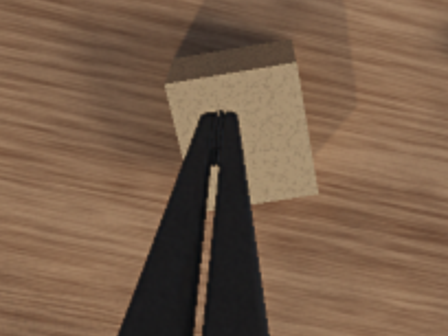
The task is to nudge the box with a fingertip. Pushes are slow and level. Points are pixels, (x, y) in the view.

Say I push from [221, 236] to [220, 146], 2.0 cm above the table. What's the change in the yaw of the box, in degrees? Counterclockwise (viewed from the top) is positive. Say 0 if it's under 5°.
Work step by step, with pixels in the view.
In the view, it goes mostly up.
The center of mass is at [244, 125]. Projected to the push's height, it's at [244, 132].
The push's line passes left of the center of mass.
Pushing up, left of the center of mass, turns it clockwise.
Answer: -16
